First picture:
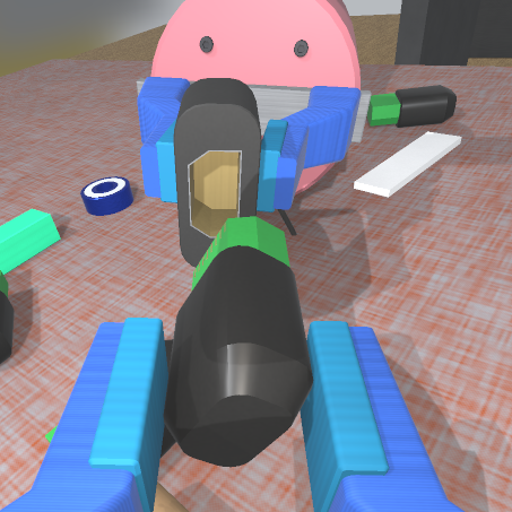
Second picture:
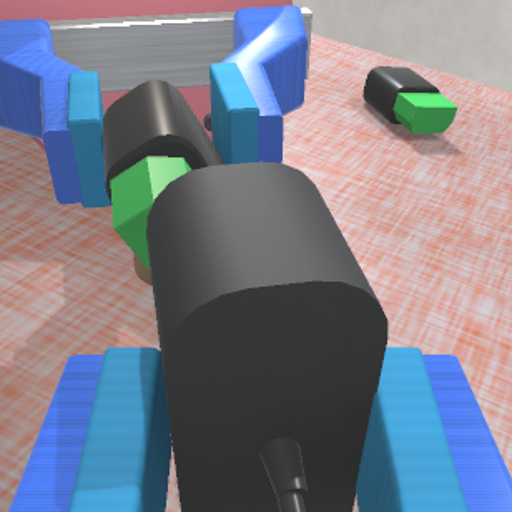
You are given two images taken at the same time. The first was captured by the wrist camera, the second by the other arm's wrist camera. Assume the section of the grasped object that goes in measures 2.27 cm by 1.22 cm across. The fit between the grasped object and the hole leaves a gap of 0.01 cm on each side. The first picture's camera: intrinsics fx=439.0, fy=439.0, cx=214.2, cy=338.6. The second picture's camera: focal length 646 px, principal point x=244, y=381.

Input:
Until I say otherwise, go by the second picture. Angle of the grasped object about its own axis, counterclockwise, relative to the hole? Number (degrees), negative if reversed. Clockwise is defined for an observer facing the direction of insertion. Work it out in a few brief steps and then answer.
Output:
Across its tip, its midline runs from x=157, y=280 to x=221, y=242
Matched to the hole, that would run from x=150, y=265 to x=227, y=257
So it's rolled about 29° clockwise
So: -29
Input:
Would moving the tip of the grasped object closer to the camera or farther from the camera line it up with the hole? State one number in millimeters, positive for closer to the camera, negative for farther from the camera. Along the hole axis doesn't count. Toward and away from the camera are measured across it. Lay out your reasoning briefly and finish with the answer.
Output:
The second picture: tip at x=189, y=261, hole at x=242, y=320
The first picture: tip at x=233, y=257, hole at x=214, y=197
Let g be the gap along the axis, d the offset away from the second picture's camera, and s the offset to the right in the second picture
s ≈ -5.4 mm
In the second picture it looks 11.2 mm out along the axis: 0.64 g - 0.76 d - 0.04 s = 11.2
In the first picture it looks 12.9 mm out along the axis: 0.43 g + 0.89 d - 0.11 s = 12.9
Solving: g = 21.3 mm, d = 3.5 mm
So: +3.5
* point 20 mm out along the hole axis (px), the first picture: x=212, y=237
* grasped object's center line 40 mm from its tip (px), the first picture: x=234, y=394
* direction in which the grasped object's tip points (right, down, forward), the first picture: [0.03, -0.69, 0.72]
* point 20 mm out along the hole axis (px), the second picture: x=219, y=239
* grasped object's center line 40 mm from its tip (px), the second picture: x=166, y=152
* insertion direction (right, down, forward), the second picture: [0.18, 0.69, -0.70]
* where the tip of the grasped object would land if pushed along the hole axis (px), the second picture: x=208, y=349
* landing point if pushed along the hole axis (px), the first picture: x=232, y=212
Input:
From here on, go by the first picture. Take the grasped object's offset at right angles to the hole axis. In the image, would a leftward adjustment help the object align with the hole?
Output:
Yes
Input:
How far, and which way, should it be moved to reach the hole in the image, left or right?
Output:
4.7 mm left
